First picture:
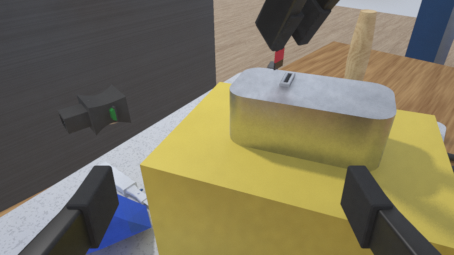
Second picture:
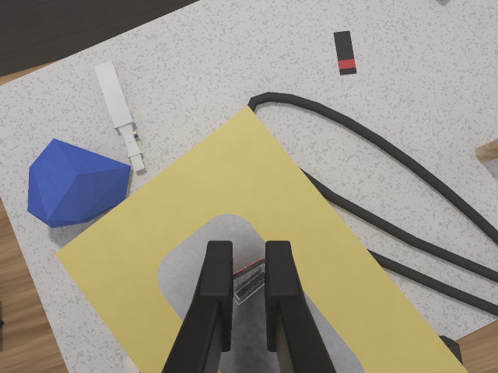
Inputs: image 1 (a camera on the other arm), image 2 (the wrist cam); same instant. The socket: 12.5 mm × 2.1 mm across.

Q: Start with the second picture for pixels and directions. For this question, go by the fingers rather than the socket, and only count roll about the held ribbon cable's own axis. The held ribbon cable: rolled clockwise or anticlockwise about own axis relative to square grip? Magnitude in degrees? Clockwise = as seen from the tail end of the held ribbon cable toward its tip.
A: anticlockwise, 29°
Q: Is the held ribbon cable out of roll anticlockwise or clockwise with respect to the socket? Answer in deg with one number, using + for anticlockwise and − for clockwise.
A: -10
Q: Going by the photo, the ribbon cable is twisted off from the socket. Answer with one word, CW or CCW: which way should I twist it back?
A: CCW
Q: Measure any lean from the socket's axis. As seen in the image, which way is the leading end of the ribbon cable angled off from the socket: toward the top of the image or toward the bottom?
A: bottom
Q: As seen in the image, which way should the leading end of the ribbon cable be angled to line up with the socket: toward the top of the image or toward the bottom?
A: top
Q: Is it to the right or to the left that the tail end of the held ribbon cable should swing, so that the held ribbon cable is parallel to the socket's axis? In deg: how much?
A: left, 5°
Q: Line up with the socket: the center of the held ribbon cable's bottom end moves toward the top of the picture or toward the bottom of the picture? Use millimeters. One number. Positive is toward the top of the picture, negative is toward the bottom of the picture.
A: -6
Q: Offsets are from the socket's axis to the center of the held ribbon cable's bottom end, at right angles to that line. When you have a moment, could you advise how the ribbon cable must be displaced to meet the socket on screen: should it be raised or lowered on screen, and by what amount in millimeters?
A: Lowered, 6 mm
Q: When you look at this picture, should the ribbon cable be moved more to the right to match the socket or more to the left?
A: right
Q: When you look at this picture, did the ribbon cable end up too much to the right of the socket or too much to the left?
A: left
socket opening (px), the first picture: [287, 77]
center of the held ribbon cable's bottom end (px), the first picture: [278, 67]
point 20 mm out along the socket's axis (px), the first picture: [291, 41]
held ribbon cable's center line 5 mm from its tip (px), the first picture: [279, 58]
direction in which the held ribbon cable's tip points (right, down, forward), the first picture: [-0.03, 0.89, 0.45]
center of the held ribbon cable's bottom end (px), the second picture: [243, 269]
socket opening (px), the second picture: [251, 284]
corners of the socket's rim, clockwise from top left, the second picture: [235, 293], [263, 271], [267, 275], [239, 298]
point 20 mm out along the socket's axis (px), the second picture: [251, 291]
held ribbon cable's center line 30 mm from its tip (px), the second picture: [252, 268]
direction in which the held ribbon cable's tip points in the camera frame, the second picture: [-0.09, 0.20, 0.98]
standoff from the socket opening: 4 mm
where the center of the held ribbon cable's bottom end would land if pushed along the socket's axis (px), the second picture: [244, 268]
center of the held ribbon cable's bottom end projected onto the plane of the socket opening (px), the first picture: [277, 75]
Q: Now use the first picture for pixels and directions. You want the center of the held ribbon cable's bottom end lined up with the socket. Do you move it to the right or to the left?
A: right
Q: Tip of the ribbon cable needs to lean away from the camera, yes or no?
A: Yes
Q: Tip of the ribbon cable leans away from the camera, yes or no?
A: No
